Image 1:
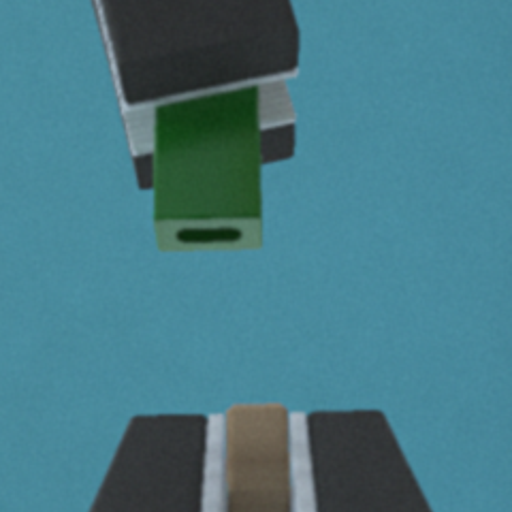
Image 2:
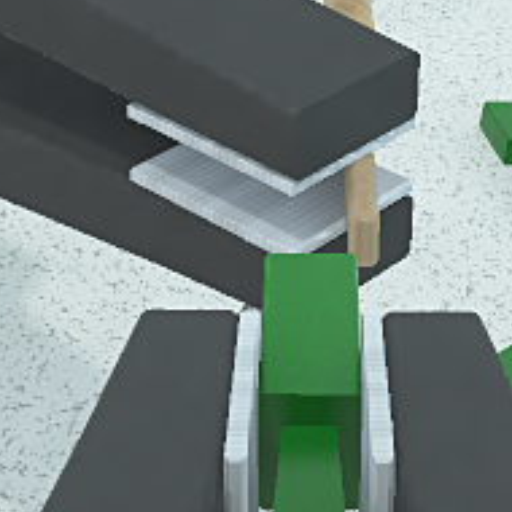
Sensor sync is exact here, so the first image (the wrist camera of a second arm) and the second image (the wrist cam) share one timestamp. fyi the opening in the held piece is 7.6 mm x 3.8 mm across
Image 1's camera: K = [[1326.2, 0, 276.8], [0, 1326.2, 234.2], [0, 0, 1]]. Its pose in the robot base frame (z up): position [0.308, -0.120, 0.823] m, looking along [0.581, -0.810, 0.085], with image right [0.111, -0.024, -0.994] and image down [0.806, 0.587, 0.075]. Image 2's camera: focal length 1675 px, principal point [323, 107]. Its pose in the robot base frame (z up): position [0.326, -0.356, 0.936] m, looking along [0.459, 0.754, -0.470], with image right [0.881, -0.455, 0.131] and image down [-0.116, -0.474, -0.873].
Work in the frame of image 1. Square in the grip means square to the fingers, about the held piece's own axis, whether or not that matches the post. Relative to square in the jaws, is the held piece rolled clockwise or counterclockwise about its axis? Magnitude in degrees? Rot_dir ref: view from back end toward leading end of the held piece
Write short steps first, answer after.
Across its leading end, its midline runs from [155, 236] to [262, 234]
Square in the fingers, that would run from [155, 236] to [262, 234]
So it's rolled about 0°
Answer: 0°

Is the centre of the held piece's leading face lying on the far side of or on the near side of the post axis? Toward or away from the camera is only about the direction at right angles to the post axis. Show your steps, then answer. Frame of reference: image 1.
Image 1: leading end at [208, 235], post at [257, 406]
Image 2: leading end at [310, 306], post at [364, 243]
Let g be the gap along the axis, d the offset away from image 1's camera, and s the offset to the right in image 1
s ≈ -5.3 mm
In image 1 it looks 19.8 mm out along the axis: 0.94 g - 0.35 d - 0.01 s = 19.8
In image 2 it looks -5.5 mm across the axis (right is positive): 1.0 d - 0.07 s = -5.5
Solving: g = 18.8 mm, d = -5.9 mm
Answer: Near side
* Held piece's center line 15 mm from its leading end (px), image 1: [208, 125]
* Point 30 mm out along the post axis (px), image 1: [252, 177]
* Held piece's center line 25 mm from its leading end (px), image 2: [309, 482]
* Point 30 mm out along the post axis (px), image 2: [377, 424]
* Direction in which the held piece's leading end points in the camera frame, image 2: [0.00, -0.47, 0.88]
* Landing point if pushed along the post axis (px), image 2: [308, 201]
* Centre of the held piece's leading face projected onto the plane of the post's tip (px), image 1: [209, 388]

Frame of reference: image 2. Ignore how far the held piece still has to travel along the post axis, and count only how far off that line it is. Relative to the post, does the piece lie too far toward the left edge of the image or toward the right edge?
It lies too far toward the left edge.
